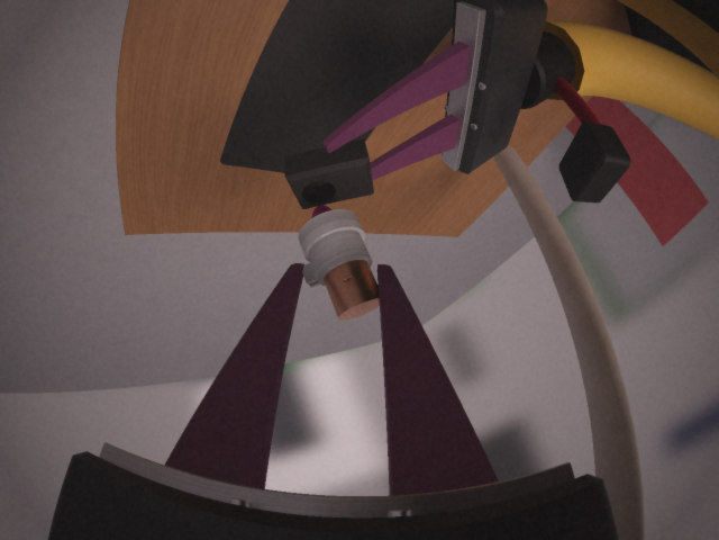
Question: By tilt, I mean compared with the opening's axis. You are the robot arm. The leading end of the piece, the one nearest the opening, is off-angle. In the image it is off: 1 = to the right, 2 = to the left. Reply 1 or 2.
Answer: 2
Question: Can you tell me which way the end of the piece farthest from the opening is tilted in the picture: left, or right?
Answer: Right
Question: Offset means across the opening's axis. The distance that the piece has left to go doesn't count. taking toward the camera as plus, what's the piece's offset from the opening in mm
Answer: -3.6 mm
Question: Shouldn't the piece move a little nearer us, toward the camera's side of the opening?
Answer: Yes
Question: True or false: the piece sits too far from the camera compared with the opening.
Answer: True
